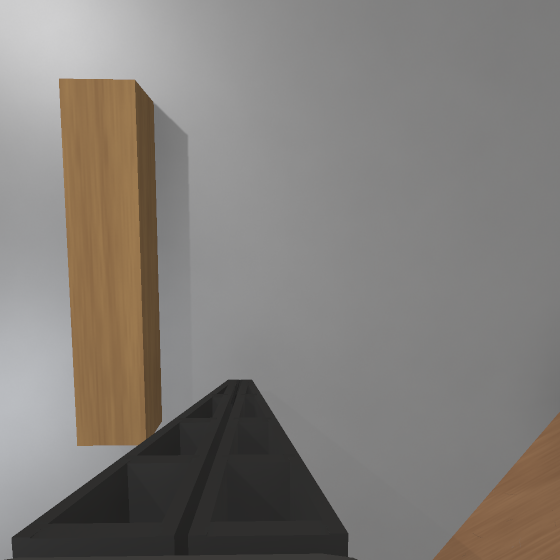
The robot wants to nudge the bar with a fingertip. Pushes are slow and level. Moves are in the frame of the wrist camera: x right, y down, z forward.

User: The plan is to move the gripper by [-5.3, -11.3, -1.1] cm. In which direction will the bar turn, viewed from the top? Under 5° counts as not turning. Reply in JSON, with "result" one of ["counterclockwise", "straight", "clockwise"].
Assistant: {"result": "counterclockwise"}

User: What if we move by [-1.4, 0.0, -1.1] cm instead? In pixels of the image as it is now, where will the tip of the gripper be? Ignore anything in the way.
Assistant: [208, 394]
